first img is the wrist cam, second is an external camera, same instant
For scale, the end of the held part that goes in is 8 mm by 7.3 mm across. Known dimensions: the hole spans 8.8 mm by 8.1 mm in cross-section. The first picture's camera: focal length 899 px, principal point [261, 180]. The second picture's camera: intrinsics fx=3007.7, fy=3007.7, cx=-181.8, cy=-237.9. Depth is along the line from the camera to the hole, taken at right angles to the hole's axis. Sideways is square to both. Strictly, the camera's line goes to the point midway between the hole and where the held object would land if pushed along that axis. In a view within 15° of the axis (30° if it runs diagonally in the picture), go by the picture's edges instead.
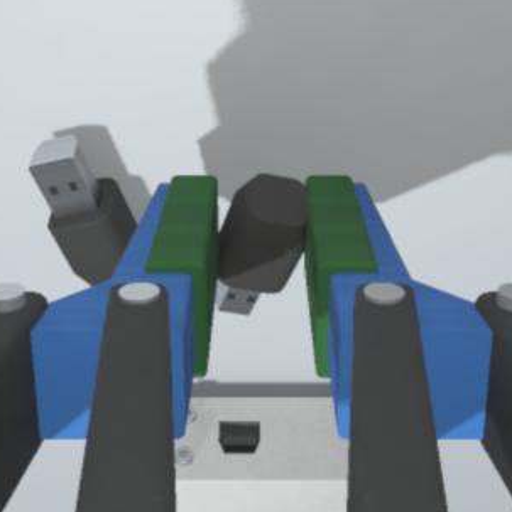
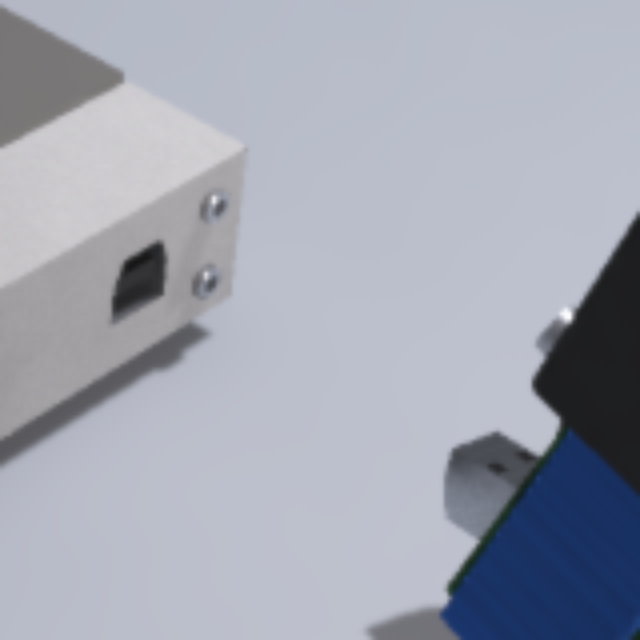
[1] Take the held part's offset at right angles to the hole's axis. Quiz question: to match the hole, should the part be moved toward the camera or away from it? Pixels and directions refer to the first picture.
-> Away from it

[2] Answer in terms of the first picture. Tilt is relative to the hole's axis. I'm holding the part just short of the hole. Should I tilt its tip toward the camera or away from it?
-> Toward the camera.

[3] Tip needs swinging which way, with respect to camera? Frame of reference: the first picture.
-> Toward the camera.

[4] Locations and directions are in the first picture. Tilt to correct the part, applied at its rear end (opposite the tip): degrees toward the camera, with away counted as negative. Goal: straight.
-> -13°

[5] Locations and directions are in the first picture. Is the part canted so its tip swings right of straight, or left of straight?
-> Left

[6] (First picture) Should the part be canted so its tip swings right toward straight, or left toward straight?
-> Right
